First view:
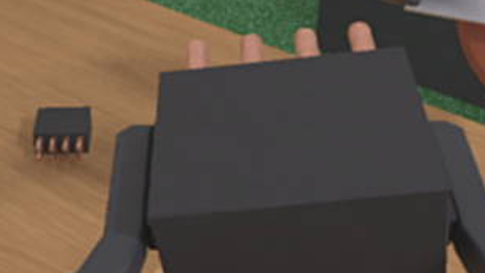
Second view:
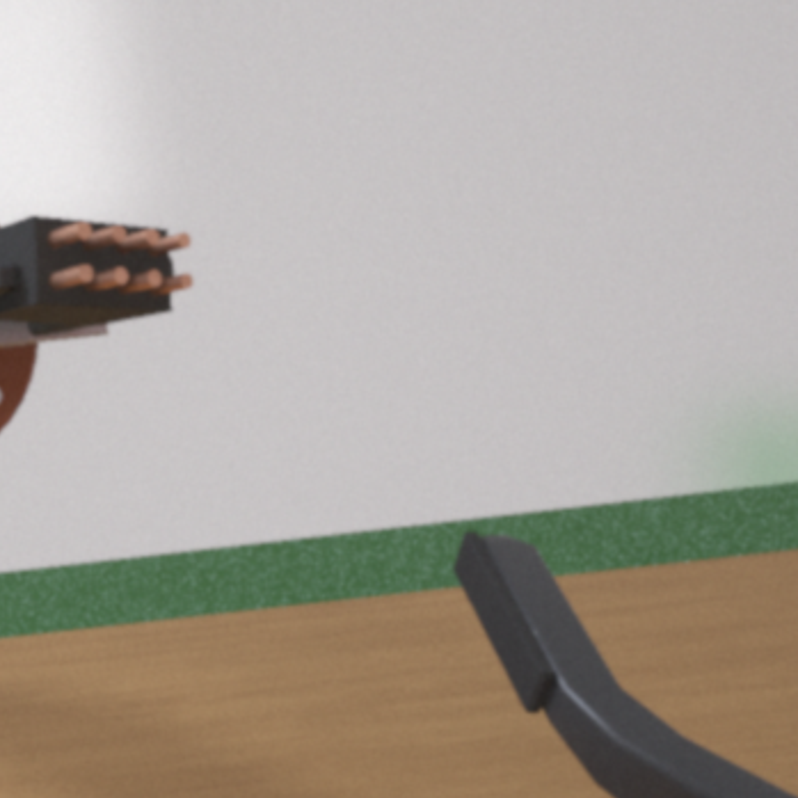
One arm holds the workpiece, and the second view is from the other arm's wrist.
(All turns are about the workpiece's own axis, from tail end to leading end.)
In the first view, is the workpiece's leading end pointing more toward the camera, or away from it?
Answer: away
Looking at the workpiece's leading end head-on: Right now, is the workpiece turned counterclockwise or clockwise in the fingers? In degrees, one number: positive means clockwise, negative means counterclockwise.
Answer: 6.9
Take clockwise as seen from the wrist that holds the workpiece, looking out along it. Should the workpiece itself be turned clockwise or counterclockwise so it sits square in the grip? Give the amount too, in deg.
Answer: clockwise, 6.9 degrees
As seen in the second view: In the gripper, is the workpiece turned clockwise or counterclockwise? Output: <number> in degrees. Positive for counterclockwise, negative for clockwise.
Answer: -6.9
